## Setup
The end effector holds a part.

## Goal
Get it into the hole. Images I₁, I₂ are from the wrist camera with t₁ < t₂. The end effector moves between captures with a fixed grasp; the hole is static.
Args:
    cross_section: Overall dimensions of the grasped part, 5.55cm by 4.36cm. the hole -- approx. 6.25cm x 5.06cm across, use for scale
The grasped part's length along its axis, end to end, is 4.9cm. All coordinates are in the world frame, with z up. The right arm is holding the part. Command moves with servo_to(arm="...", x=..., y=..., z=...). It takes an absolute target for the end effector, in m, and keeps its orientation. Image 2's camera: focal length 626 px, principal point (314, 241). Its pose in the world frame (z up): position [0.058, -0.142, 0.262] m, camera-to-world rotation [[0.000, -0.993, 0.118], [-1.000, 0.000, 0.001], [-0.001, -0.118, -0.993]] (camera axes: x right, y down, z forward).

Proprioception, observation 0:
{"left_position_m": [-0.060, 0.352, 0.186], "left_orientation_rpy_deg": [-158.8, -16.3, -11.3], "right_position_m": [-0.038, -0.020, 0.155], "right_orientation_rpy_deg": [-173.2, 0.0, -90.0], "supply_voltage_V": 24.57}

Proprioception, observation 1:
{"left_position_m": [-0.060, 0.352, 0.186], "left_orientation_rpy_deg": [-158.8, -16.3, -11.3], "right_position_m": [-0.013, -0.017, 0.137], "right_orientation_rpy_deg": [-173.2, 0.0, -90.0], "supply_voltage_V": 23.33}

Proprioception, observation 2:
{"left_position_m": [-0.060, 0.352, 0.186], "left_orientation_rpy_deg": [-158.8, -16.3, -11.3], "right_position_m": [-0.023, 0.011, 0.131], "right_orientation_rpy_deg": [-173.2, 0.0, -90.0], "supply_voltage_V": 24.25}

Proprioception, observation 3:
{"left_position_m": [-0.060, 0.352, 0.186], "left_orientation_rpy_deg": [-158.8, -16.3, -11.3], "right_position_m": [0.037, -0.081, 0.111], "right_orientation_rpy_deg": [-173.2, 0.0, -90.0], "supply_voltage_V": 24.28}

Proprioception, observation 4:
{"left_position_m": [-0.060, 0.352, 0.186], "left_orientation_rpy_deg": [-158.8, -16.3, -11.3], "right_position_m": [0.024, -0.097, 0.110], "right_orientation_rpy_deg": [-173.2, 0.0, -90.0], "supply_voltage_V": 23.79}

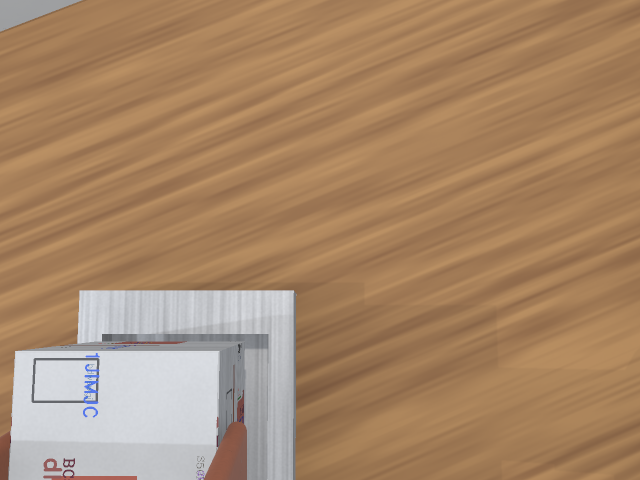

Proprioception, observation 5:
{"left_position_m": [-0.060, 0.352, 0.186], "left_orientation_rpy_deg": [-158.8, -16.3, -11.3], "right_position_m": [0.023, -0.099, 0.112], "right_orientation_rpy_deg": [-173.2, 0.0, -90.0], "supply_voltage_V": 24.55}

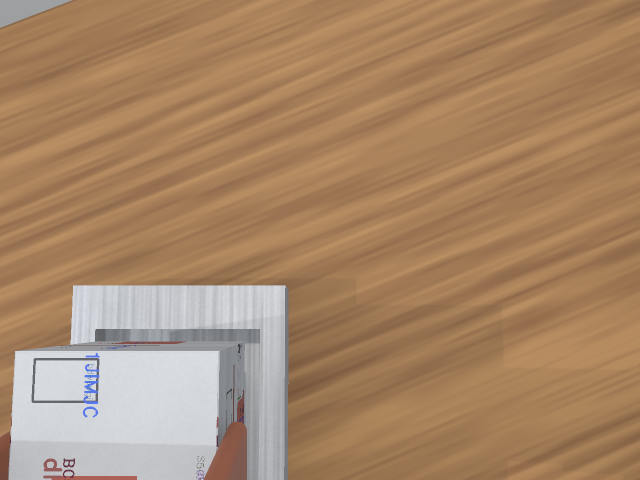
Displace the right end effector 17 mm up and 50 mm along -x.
servo_to(arm="right", x=-0.027, y=-0.099, z=0.129)
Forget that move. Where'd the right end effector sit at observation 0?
[-0.038, -0.020, 0.155]
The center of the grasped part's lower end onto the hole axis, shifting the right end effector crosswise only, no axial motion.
servo_to(arm="right", x=0.023, y=-0.099, z=0.112)
